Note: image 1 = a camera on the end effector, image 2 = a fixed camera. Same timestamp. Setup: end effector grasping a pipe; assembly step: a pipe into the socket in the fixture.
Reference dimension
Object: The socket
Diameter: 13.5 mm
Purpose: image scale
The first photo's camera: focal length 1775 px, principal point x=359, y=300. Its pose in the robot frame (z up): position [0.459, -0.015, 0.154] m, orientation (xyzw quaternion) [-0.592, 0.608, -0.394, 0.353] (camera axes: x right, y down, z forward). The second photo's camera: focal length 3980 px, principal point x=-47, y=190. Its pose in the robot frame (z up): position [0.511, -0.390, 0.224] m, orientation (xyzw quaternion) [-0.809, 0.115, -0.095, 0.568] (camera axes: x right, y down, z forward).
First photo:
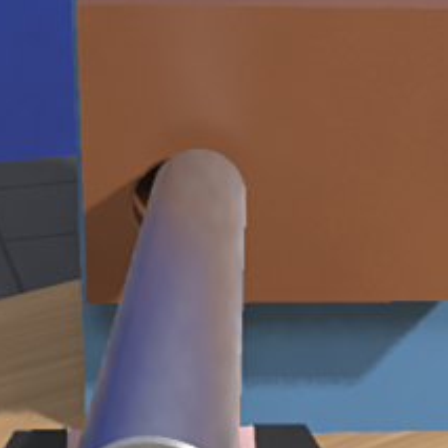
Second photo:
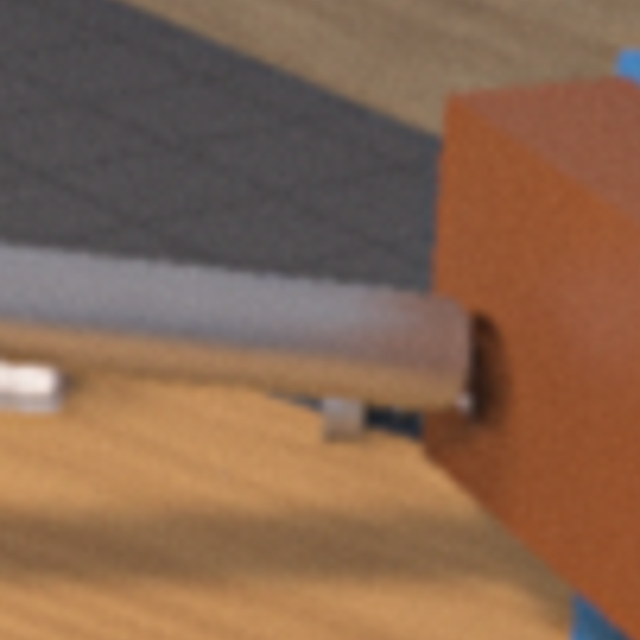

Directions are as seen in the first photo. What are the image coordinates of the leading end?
x=198, y=194

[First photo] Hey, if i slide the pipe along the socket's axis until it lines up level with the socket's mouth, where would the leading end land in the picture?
x=198, y=176

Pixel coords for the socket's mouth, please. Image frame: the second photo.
x=482, y=374

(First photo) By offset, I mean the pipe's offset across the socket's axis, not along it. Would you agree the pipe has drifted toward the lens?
Yes

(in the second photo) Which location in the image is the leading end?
x=442, y=353

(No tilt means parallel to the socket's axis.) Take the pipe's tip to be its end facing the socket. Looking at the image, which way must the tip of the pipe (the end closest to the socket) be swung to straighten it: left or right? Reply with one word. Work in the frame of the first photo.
left

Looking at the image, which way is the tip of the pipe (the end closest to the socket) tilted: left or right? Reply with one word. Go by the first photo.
right

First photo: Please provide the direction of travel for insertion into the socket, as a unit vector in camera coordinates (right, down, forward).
[-0.09, -0.44, 0.89]

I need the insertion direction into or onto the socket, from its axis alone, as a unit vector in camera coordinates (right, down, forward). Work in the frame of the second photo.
[0.94, -0.09, 0.32]

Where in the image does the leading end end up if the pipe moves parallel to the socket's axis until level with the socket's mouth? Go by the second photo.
x=495, y=347

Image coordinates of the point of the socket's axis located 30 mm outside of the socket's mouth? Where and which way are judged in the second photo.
x=241, y=403

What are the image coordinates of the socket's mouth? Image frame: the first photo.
x=179, y=205

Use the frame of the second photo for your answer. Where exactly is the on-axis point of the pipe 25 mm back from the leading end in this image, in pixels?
x=242, y=331

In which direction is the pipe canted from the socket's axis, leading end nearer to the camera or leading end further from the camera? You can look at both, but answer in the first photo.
Further

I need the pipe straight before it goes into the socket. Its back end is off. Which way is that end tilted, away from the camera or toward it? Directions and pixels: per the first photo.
Toward the camera.

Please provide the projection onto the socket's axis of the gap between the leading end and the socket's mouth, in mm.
7

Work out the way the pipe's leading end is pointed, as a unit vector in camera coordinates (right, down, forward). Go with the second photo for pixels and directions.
[0.93, 0.11, 0.35]

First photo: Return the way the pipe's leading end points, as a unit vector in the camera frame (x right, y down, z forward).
[-0.06, -0.25, 0.97]

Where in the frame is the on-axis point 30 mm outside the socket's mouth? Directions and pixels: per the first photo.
x=179, y=296
